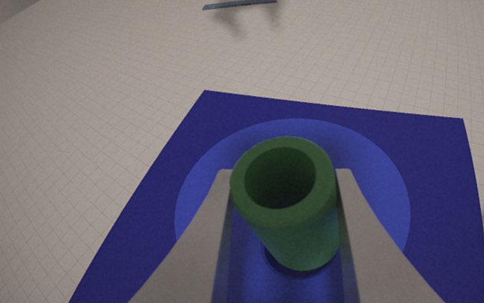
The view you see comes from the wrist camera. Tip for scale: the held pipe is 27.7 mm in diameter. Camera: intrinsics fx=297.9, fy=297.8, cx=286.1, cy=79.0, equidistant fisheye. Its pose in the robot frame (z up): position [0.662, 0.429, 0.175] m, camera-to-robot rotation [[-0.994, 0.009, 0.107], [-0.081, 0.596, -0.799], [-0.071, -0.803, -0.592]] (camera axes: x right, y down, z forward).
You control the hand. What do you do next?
Swing the held pipe's back end 7° right and 3° away from the camera, pivoting on its lower end. Move the held pipe 2.3 mm left. Then slide it straight in.

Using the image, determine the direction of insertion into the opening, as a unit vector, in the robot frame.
[0.00, 0.00, -1.00]

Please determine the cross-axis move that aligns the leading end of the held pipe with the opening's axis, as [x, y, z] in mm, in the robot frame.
[2.2, 0.4, 0.0]

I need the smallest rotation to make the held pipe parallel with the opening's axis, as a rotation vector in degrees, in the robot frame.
[4, -6, 0]

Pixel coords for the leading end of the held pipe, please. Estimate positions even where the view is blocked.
[304, 236]

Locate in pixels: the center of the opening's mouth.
[298, 244]

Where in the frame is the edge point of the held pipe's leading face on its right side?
[340, 230]

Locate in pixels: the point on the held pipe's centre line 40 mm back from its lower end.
[283, 187]

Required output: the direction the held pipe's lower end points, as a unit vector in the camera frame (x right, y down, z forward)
[0.18, 0.76, 0.63]

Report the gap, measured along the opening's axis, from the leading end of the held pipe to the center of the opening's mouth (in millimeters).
7.5 mm

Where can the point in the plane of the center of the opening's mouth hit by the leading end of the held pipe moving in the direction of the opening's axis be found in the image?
[304, 243]
